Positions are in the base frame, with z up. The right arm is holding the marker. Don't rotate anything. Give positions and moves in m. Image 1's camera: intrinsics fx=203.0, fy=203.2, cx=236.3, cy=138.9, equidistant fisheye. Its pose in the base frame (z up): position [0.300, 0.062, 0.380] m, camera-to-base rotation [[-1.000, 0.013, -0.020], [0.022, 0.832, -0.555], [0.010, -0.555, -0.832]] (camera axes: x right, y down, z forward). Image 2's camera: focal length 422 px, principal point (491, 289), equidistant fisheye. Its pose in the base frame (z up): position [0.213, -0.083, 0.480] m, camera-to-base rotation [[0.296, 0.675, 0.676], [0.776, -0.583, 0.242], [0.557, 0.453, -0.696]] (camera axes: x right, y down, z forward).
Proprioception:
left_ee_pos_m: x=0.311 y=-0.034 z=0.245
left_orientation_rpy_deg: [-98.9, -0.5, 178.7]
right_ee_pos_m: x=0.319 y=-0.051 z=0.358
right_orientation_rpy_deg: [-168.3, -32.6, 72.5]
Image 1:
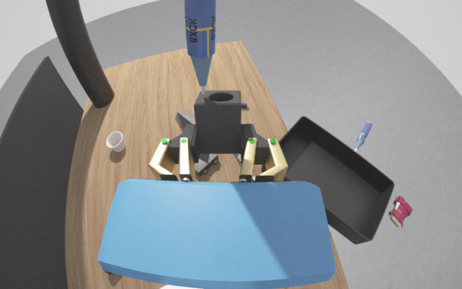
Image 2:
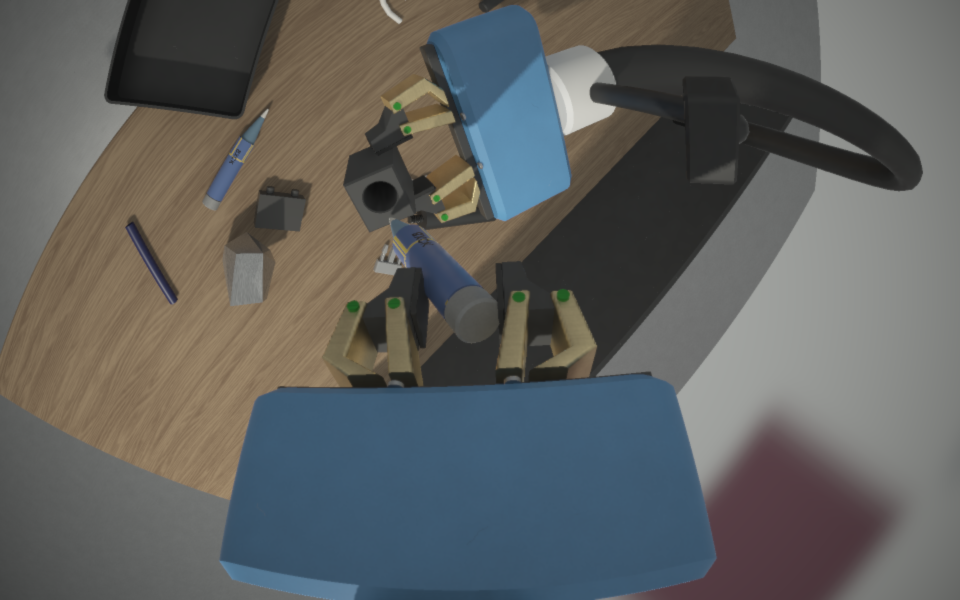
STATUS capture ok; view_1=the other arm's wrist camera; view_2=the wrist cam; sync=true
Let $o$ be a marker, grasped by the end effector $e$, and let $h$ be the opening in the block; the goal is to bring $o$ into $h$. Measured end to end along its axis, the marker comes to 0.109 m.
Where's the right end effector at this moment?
x=0.319 y=-0.051 z=0.358
